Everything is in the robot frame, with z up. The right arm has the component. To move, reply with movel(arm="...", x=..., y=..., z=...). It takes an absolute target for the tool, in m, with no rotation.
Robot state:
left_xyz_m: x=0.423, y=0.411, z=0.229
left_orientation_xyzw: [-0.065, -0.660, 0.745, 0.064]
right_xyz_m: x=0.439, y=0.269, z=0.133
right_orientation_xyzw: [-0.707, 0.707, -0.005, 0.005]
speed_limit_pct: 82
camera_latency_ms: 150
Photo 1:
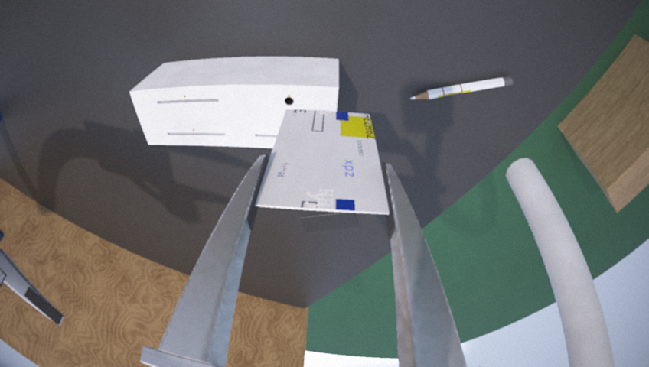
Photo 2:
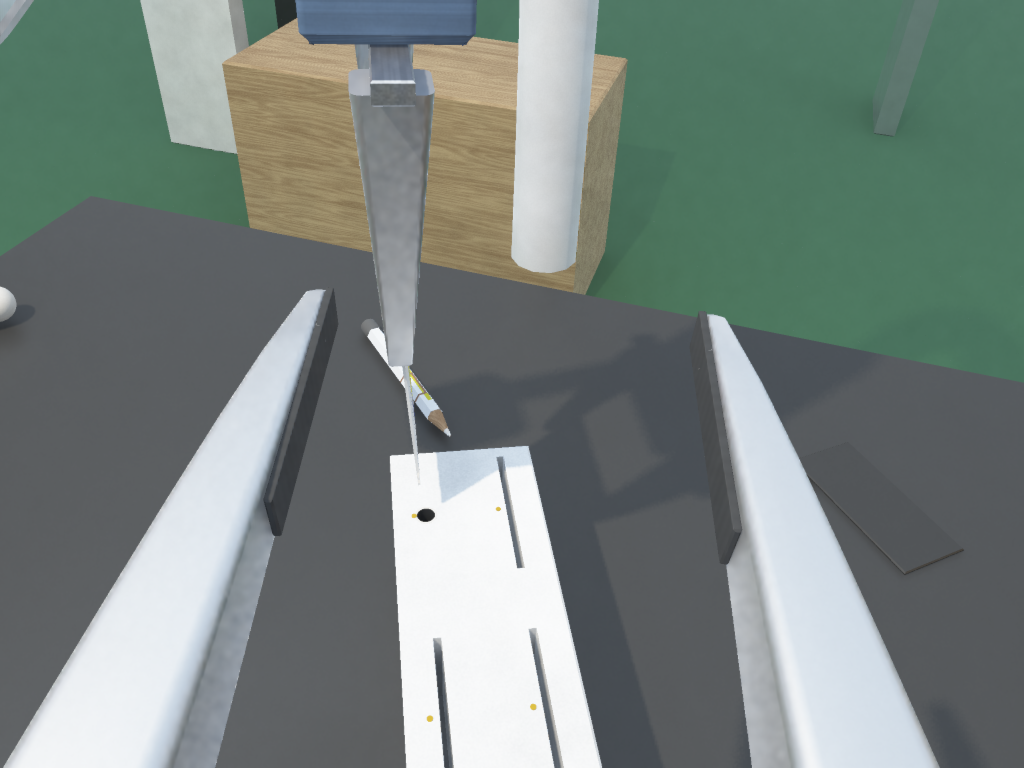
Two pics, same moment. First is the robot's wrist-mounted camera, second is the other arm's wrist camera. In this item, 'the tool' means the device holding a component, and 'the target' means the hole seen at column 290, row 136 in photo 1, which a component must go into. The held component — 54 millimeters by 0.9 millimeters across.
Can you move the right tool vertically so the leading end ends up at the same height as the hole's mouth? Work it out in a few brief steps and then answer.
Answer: Now at x=0.439, y=0.269, z=0.133
Move by x=0.000, y=0.000, z=-0.015
x: 0.439 + 0.000 = 0.439
y: 0.269 + 0.000 = 0.269
z: 0.133 - 0.015 = 0.118
So: movel(arm="right", x=0.439, y=0.269, z=0.118)
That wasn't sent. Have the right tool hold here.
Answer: movel(arm="right", x=0.439, y=0.269, z=0.133)
